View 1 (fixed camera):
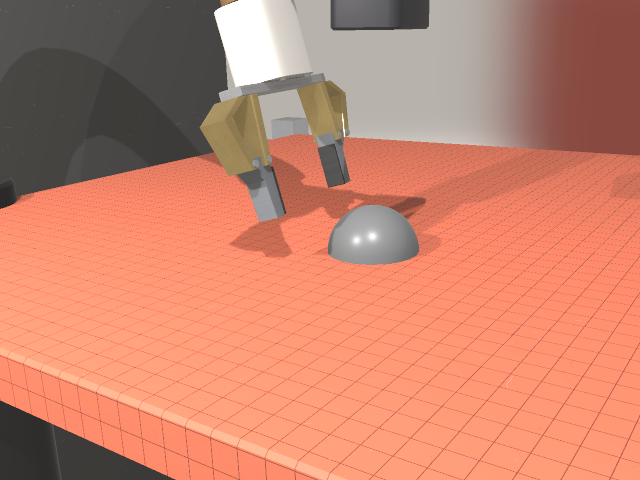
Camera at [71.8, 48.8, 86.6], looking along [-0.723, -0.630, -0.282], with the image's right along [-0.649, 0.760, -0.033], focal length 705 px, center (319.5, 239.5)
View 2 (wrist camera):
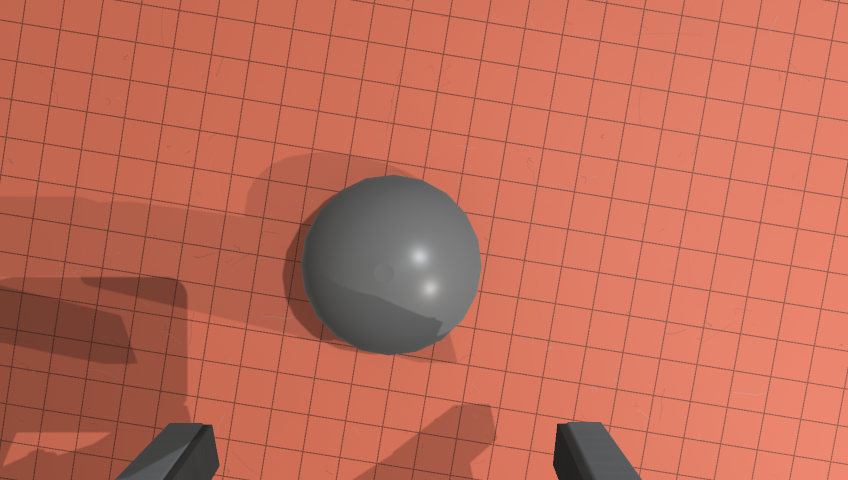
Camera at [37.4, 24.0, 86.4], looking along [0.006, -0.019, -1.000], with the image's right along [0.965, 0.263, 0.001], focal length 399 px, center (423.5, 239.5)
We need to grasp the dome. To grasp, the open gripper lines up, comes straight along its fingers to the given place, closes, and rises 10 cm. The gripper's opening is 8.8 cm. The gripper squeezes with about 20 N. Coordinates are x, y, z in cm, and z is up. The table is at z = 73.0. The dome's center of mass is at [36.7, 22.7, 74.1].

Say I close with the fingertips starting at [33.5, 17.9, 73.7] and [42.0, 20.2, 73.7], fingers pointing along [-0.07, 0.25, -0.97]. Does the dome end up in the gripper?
No
